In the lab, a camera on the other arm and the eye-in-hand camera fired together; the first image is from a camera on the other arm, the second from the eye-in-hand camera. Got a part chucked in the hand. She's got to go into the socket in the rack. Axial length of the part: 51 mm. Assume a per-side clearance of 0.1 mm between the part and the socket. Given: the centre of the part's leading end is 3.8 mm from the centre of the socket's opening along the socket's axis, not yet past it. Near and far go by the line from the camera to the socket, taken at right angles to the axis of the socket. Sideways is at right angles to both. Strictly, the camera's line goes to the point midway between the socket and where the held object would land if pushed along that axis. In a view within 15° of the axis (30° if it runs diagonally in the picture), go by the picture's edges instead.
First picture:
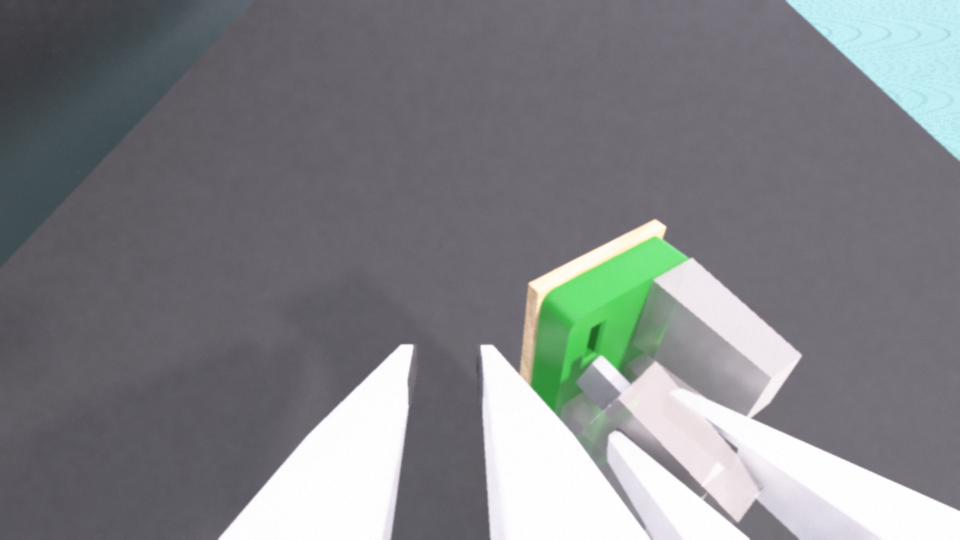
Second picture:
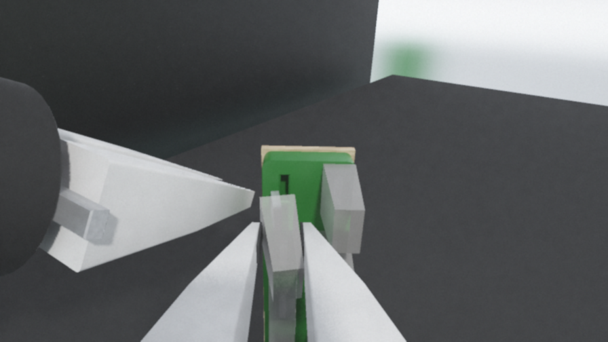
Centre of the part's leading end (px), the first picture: (587, 369)
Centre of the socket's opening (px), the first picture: (594, 342)
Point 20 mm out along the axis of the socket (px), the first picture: (644, 389)
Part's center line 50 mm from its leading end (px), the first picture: (722, 507)
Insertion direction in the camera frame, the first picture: [-0.56, -0.58, 0.59]
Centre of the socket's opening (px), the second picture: (284, 188)
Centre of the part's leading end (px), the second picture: (274, 200)
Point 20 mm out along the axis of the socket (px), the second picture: (283, 208)
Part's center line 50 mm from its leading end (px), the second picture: (287, 282)
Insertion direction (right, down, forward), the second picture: [-0.03, -0.43, 0.90]
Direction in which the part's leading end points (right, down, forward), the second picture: [-0.17, -0.65, 0.74]
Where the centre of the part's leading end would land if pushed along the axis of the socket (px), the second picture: (274, 197)
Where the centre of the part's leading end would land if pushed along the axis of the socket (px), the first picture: (579, 360)
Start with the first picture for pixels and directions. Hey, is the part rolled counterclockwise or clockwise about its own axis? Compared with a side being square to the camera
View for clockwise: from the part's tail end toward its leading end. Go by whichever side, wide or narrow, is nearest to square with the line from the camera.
Clockwise
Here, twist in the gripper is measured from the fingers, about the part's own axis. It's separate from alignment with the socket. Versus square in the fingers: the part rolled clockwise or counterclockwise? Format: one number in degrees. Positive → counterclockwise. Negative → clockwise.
-1
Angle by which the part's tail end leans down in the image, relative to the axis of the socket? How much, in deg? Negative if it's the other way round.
1
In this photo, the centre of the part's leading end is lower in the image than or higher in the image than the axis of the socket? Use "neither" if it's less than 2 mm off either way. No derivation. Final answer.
Lower
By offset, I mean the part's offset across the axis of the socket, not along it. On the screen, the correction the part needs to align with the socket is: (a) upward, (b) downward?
(a) upward
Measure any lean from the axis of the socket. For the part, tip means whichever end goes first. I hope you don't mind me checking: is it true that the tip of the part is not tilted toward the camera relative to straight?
No
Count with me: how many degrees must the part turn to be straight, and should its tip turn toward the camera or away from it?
18 degrees, away from the camera.
